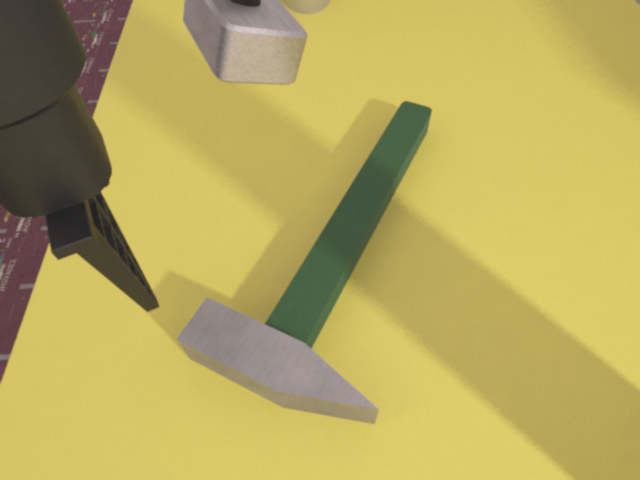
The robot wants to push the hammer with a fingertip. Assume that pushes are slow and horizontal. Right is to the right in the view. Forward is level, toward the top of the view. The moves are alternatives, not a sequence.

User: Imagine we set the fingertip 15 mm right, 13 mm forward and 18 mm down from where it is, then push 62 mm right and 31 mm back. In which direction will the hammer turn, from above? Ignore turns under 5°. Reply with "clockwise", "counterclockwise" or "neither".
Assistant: neither

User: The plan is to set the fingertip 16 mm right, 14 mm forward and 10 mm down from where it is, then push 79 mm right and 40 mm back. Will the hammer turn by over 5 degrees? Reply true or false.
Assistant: false

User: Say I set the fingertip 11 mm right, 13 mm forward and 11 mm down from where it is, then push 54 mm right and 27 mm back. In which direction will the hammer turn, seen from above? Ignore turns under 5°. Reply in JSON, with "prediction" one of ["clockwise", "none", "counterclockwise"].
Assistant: {"prediction": "none"}

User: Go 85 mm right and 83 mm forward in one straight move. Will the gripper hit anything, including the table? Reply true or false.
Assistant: false
